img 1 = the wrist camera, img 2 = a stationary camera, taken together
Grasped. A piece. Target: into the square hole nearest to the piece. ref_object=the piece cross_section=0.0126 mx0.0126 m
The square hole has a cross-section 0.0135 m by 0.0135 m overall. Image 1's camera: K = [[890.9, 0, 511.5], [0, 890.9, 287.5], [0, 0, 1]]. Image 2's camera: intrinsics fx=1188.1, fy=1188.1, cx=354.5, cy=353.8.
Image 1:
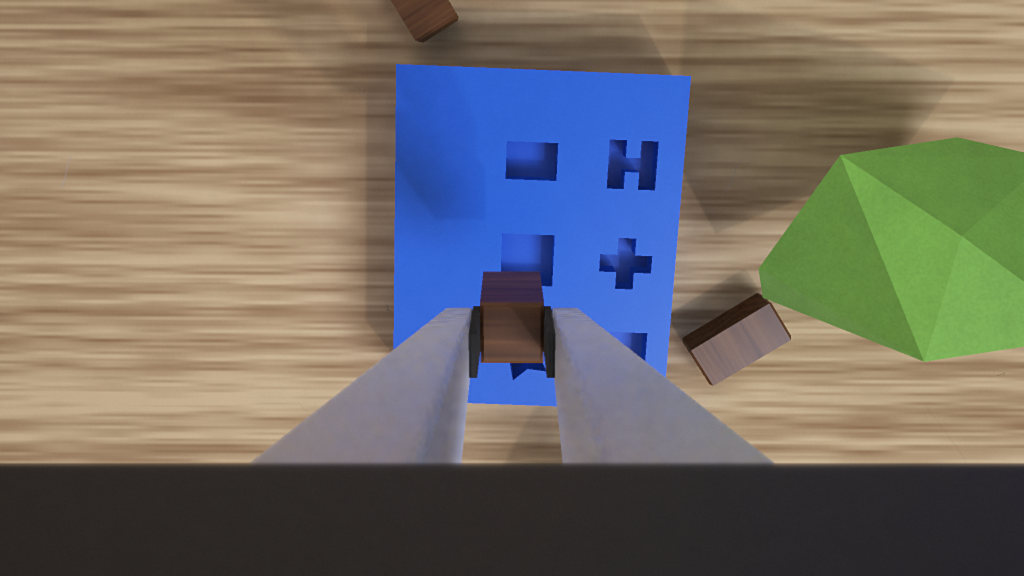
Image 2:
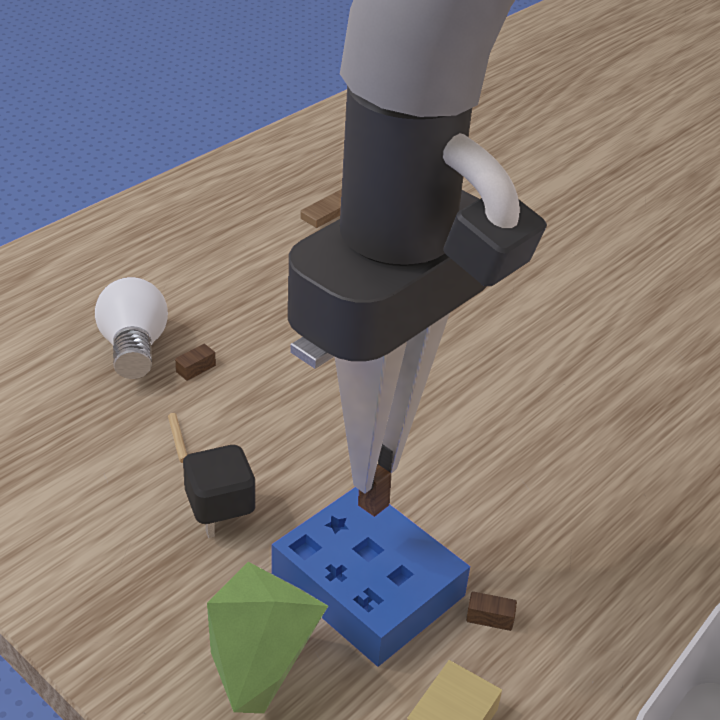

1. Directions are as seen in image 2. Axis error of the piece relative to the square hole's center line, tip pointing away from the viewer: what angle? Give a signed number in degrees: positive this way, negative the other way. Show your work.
Tip at (373, 506)
20 mm back along its center line: (375, 481)
If it were straight, that would be at (375, 481)
The difference has a component of 0.4 px away from the viewer
At about 1.32 px/mm, that's 0.4 / 1.32 = 0.3 mm
Its rear end leans asin(0.3 / 20) = 1° that way, so its tip points toward the viewer
Final answer: -1
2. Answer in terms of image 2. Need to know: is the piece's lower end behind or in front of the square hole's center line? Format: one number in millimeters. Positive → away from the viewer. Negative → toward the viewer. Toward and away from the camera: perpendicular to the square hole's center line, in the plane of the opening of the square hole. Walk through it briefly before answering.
Tip at (373, 506), square hole at (368, 549)
Gap along the axis ≈ 31.5 mm
Pushed straight in, it lands at (370, 543)
Its miss has a component of 6.1 px away from the viewer
Scale that way ≈ 1.34 px/mm
Offset = 6.1 / 1.34 = 4.6 mm
Final answer: 4.6
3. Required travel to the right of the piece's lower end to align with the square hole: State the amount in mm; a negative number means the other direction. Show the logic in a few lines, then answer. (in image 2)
Tip at (373, 506), square hole at (368, 549)
Gap along the axis ≈ 31.5 mm
Pushed straight in, it lands at (370, 543)
Its miss has a component of 1.5 px to the right
Scale that way ≈ 1.74 px/mm
Offset = 1.5 / 1.74 = 0.9 mm
Final answer: -0.9
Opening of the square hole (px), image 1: (527, 260)
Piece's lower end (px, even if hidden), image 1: (511, 297)
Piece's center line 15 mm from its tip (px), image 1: (511, 317)
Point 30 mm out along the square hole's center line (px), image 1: (529, 286)
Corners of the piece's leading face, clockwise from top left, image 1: (486, 273), (536, 273), (536, 321), (486, 321)
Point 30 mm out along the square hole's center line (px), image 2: (371, 514)
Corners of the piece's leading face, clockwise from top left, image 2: (359, 506), (373, 496), (387, 506), (374, 516)
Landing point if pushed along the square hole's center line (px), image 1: (511, 268)
